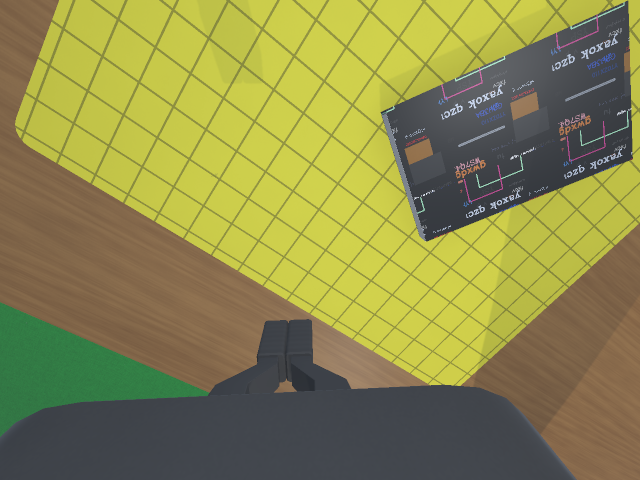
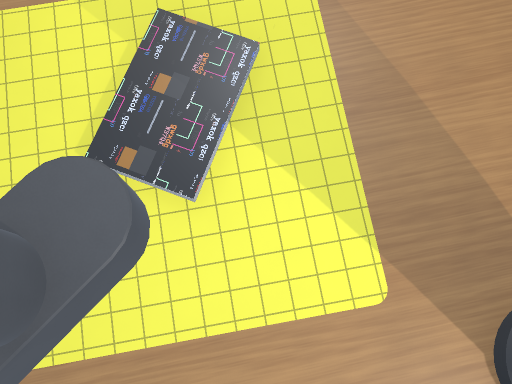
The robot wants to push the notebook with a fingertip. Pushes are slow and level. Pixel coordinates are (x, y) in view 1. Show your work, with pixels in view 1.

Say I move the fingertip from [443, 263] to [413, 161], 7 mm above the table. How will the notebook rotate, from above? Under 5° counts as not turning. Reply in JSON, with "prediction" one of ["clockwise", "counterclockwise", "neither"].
Center of mass: [508, 136]
Looking along the push, its line passes 63 mm left of the center of mass.
Pushing on the left turns it clockwise.
Answer: {"prediction": "clockwise"}
